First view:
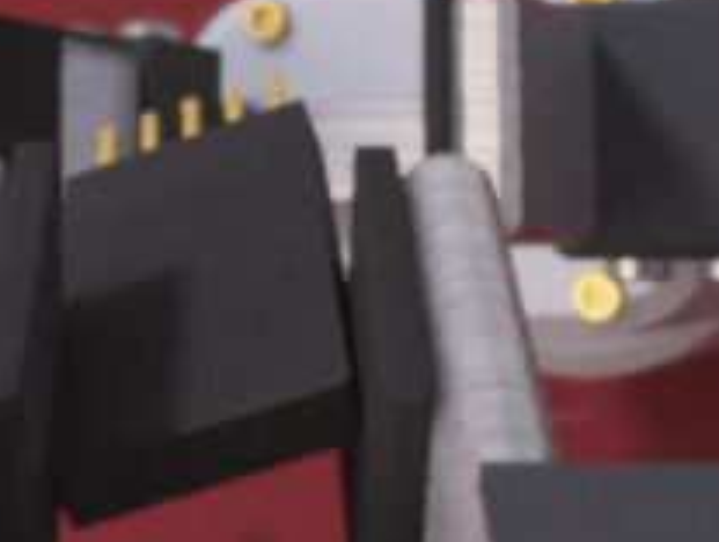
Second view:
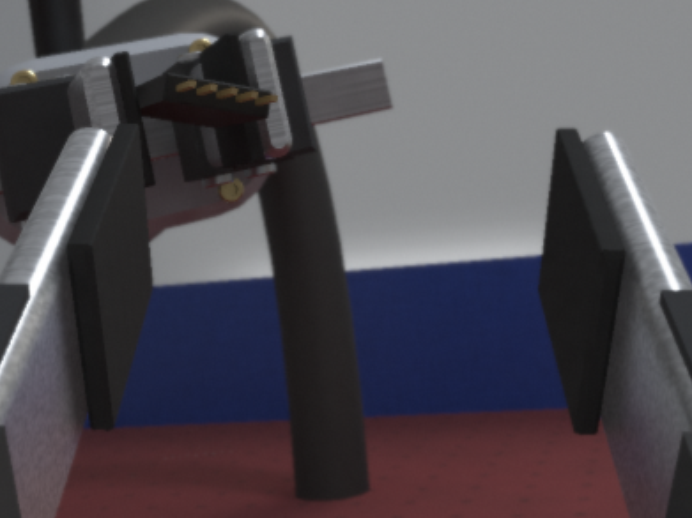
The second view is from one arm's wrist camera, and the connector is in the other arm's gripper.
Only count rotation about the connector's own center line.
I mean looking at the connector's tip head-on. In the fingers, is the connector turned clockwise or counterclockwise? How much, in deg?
20° clockwise
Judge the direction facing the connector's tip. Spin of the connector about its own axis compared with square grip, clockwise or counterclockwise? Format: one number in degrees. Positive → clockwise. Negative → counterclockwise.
20
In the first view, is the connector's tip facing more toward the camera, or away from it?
away
